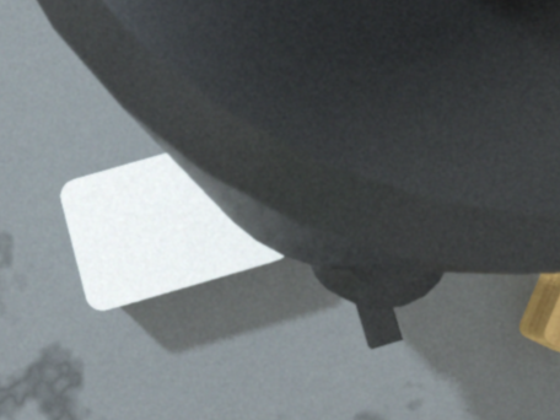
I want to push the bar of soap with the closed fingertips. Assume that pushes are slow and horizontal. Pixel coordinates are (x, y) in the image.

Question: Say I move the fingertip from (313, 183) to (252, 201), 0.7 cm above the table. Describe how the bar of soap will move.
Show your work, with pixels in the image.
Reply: In the image, it goes mostly left.
The center of mass is at (181, 222).
The push's line passes through the center of mass.
Pushing left, through the center of mass, slides it with almost no turn.
Answer: It slides along with almost no turn.
